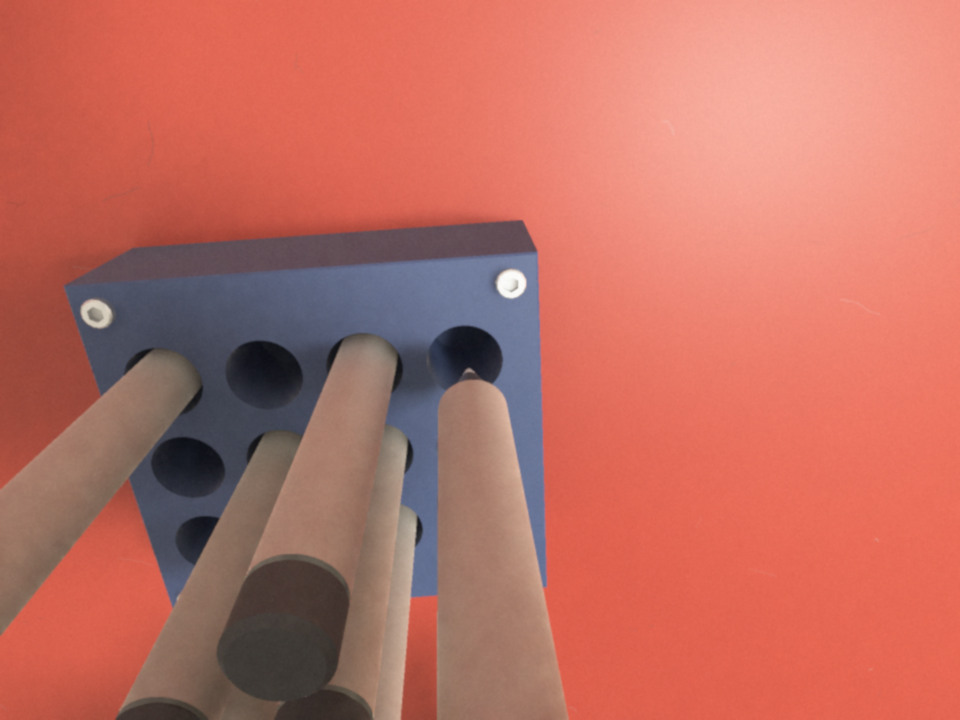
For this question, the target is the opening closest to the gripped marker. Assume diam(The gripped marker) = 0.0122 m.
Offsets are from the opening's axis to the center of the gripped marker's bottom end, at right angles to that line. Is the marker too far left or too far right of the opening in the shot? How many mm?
Right, 1 mm
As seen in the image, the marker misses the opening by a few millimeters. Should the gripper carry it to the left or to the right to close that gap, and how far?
To the left, 1 mm
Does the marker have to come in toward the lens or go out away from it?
in
